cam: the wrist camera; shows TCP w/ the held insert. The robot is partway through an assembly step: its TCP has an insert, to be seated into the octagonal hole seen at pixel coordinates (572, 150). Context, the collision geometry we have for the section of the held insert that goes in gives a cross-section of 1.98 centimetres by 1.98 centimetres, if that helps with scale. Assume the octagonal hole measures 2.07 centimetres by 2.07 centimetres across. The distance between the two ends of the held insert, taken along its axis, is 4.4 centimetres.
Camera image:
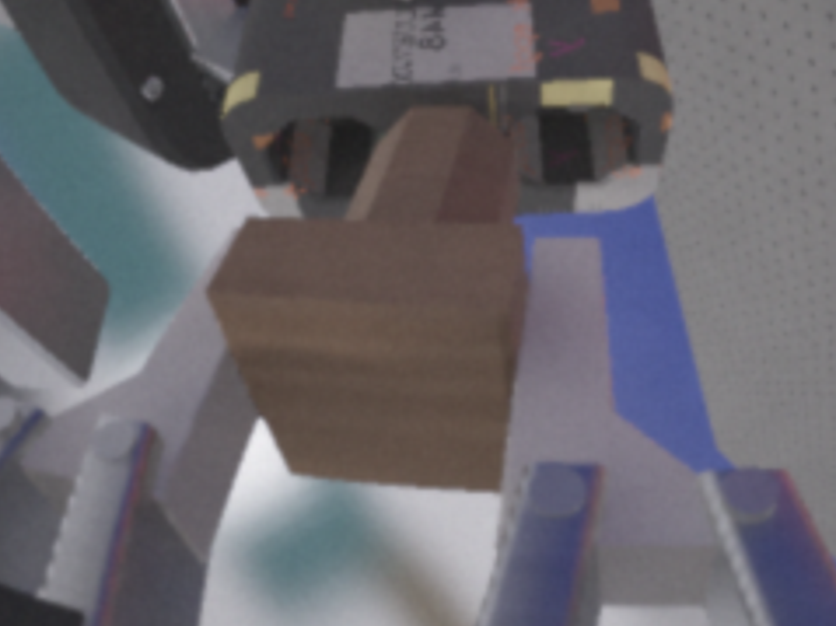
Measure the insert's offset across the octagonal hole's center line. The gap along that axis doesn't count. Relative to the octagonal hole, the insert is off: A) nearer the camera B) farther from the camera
A
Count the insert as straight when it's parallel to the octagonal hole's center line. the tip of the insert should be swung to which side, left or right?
left
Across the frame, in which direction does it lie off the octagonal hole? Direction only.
left
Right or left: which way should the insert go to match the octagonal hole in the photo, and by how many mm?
Right, 18.2 mm
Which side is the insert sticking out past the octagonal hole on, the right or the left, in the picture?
left
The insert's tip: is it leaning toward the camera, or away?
away
